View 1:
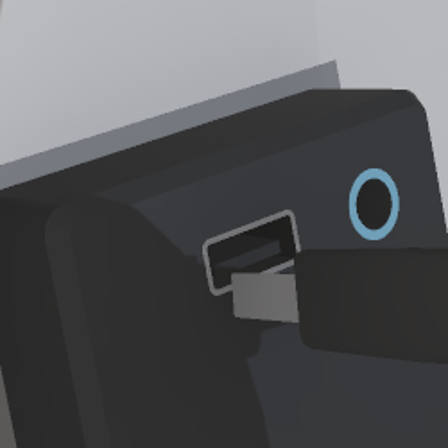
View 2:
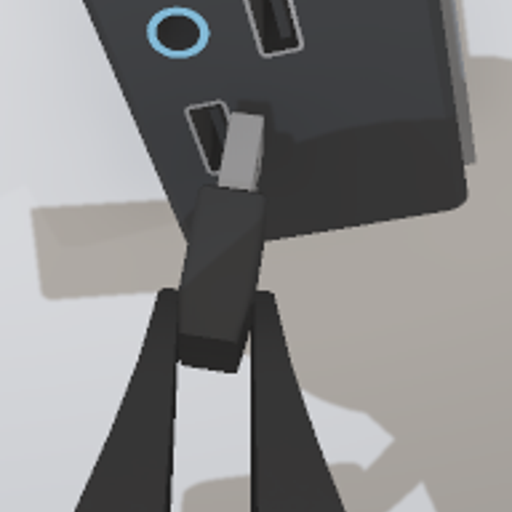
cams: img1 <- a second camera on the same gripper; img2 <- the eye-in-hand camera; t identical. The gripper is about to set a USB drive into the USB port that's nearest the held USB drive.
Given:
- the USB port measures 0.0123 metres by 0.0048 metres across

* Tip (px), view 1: [286, 295]
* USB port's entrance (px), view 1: [252, 251]
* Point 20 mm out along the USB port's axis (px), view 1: [445, 284]
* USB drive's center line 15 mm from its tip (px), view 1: [389, 300]
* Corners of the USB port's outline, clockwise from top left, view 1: [205, 245], [289, 213], [297, 257], [214, 291]
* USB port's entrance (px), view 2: [216, 138]
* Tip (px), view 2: [247, 136]
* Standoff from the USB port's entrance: 2.1 mm
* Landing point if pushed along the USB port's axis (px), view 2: [247, 126]
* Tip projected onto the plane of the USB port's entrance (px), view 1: [268, 292]
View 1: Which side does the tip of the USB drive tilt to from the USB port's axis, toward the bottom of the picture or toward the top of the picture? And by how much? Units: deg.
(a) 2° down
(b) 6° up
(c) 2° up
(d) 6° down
d
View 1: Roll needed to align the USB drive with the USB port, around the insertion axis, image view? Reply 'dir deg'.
ccw 16
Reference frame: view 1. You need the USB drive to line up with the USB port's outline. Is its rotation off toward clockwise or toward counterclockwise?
It's off toward clockwise.
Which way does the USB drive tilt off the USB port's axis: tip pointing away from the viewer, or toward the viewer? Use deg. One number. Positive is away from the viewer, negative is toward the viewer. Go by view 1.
+18
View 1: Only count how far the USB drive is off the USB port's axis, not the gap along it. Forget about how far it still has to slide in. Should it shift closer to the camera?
Yes
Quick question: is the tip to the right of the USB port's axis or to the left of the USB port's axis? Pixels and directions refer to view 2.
Right
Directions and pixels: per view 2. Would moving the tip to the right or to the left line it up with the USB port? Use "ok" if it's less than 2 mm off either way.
Left
